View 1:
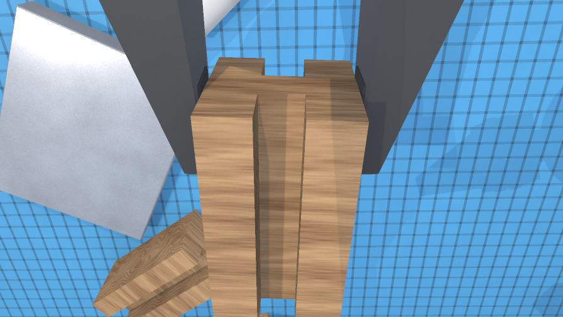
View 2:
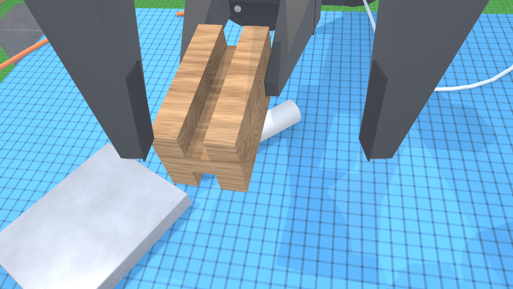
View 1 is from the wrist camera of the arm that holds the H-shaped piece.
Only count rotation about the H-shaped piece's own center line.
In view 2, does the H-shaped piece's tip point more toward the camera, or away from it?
toward
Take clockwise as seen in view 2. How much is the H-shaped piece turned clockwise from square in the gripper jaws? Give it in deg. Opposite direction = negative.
-2.0
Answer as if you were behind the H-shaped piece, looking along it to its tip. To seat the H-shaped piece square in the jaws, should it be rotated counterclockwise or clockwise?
counterclockwise
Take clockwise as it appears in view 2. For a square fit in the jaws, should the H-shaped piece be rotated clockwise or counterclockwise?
clockwise
